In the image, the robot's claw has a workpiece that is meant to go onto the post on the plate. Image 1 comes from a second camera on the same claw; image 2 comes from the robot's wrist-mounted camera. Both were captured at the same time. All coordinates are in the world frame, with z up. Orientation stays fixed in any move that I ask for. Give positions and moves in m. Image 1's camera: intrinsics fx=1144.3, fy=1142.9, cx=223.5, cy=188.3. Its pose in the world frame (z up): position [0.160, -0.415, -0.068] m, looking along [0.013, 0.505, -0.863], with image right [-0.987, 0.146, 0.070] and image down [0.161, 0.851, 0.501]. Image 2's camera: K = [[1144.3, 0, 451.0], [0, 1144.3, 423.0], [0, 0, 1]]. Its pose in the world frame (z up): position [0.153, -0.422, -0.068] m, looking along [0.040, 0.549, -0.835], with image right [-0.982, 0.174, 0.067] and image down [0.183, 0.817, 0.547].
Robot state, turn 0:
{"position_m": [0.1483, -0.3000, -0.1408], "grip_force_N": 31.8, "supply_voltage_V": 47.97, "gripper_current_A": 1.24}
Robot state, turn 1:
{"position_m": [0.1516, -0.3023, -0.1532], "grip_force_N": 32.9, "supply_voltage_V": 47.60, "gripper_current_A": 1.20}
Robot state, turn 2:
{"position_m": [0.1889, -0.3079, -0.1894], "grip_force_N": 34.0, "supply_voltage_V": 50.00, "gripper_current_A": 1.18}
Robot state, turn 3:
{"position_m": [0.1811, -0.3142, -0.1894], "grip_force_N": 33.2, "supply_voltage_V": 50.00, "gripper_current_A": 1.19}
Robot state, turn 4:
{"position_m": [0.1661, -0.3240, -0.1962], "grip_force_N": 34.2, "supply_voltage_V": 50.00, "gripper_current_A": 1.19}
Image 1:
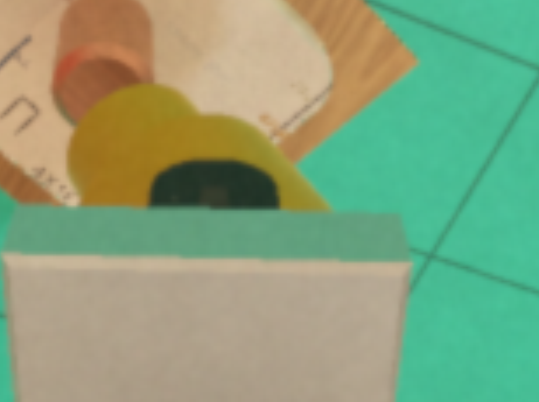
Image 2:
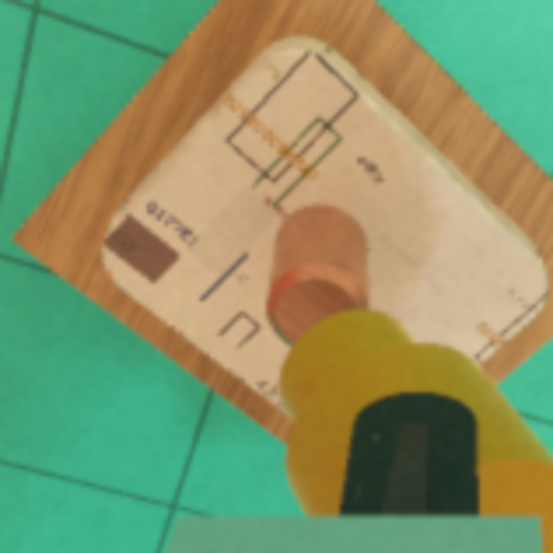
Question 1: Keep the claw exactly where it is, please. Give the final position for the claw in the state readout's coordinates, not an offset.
[0.1661, -0.3240, -0.1962]

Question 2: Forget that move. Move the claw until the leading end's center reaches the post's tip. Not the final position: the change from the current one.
[0.0055, -0.0006, -0.0203]

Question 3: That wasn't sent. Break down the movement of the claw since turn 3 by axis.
[-0.0150, -0.0098, -0.0068]

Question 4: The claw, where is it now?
[0.1661, -0.3240, -0.1962]
